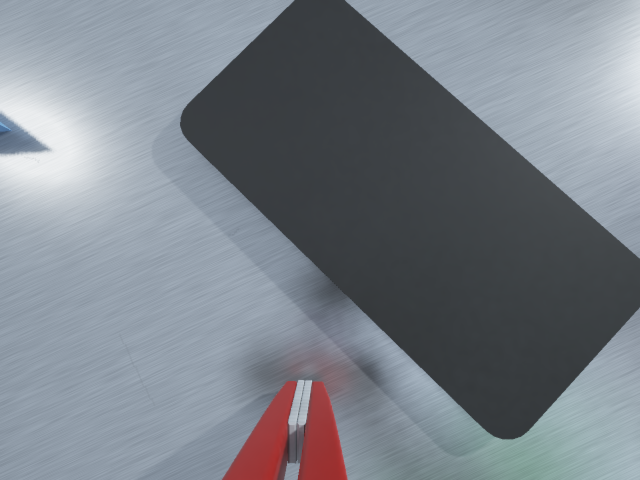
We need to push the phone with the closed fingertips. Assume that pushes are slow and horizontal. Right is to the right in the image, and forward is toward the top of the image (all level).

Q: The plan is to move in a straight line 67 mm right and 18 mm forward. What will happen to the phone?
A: It slides, and turns counterclockwise by about 20° (seen from above).
